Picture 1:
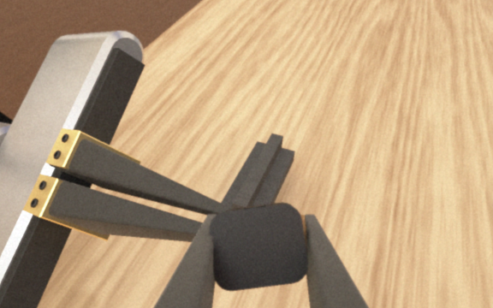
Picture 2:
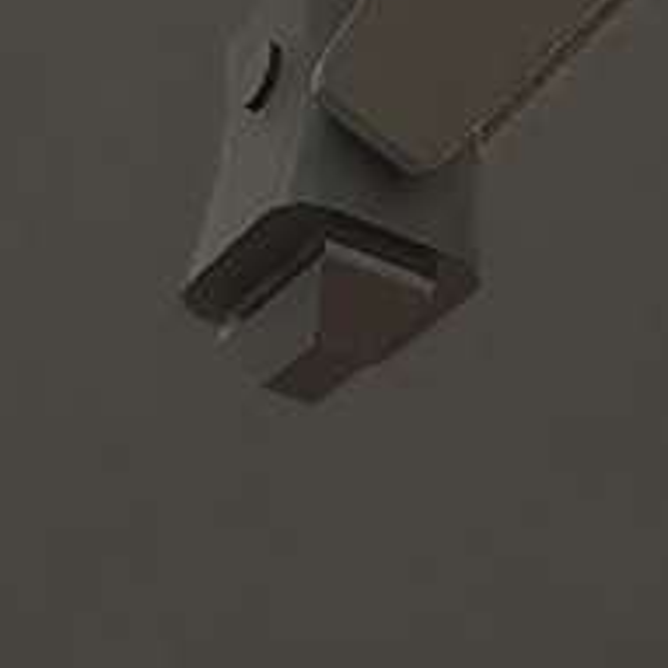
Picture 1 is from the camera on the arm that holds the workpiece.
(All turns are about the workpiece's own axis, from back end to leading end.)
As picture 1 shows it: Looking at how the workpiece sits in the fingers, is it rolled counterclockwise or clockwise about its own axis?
Counterclockwise

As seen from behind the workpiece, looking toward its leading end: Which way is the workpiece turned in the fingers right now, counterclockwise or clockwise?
Counterclockwise

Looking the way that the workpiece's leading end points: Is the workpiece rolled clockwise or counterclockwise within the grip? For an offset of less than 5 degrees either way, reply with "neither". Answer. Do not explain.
Counterclockwise

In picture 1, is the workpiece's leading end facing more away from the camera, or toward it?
Away
